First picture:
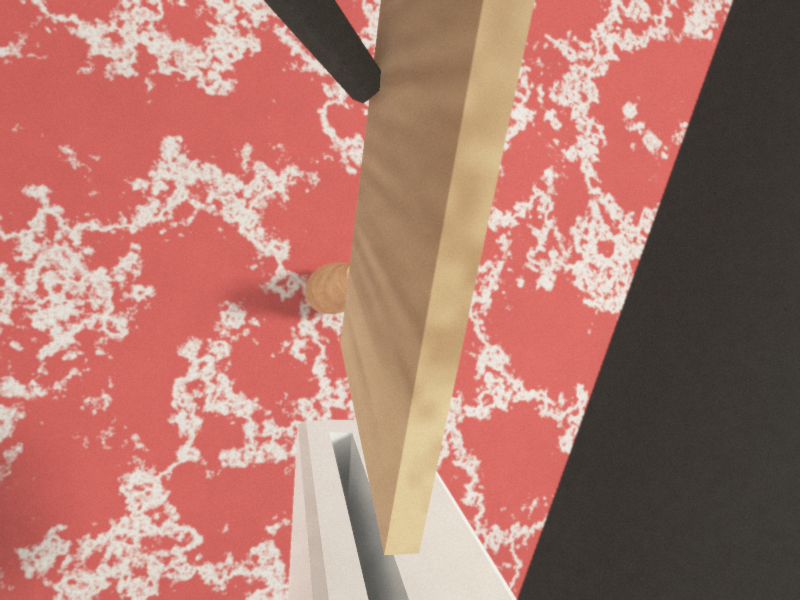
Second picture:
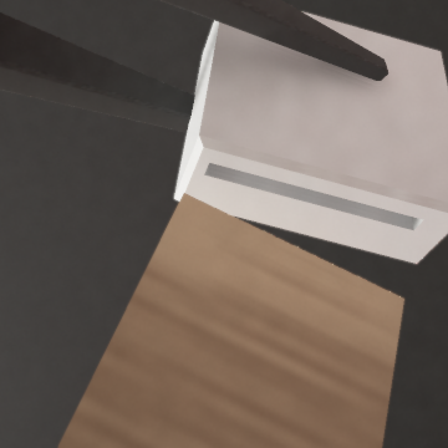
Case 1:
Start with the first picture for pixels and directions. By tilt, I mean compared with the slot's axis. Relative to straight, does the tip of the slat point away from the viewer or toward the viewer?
away

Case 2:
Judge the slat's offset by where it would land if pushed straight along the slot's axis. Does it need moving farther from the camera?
Yes.

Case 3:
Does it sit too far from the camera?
No.

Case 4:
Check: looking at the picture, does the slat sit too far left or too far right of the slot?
Too far right

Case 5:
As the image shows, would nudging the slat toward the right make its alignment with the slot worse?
Yes

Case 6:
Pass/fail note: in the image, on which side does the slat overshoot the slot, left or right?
Right

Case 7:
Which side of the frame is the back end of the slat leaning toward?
Right
